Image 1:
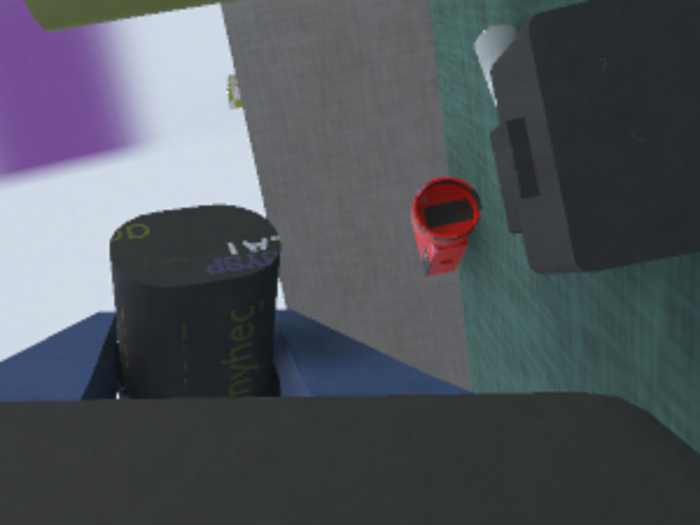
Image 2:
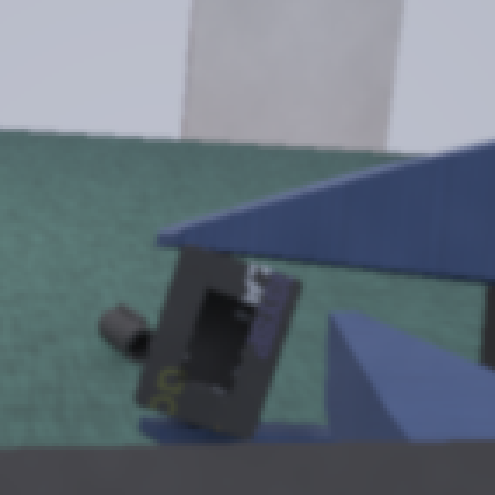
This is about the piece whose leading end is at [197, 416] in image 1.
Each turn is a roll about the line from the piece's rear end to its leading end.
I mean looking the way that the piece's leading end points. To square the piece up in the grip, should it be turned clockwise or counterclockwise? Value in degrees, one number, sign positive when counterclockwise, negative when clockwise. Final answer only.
-12

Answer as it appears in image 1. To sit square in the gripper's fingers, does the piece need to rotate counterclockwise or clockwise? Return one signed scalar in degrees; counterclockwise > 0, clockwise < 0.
-12

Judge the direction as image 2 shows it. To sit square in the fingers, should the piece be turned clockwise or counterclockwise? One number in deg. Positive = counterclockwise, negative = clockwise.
12
